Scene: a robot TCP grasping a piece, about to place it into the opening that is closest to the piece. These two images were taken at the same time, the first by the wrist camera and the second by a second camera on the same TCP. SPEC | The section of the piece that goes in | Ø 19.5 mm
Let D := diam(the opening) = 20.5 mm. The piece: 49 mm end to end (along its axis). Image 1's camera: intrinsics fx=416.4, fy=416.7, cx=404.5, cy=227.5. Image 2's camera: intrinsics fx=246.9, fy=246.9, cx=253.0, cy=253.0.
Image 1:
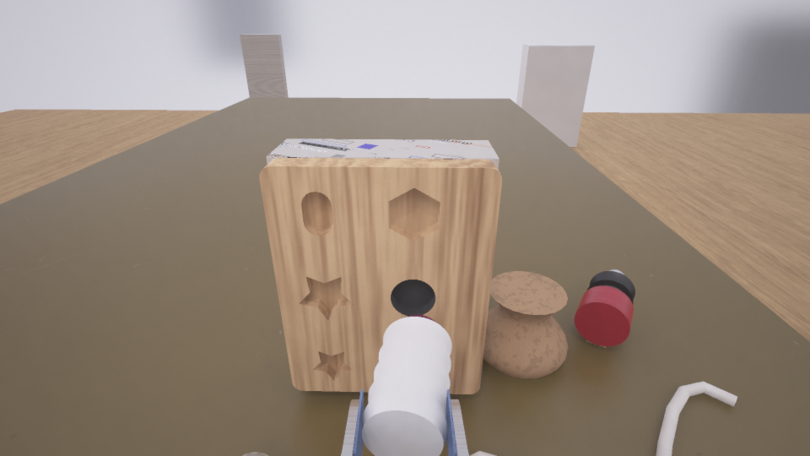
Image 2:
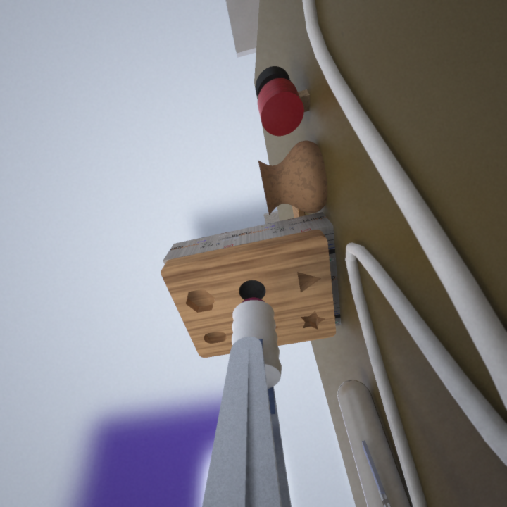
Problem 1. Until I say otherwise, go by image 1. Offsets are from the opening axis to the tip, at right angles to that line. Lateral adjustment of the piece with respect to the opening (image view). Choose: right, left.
Left
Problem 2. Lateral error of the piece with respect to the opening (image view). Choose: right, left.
Right
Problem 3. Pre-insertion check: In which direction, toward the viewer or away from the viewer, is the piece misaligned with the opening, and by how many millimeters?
Away from the viewer, 1.1 mm
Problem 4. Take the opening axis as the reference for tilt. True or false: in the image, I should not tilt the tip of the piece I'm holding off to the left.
False
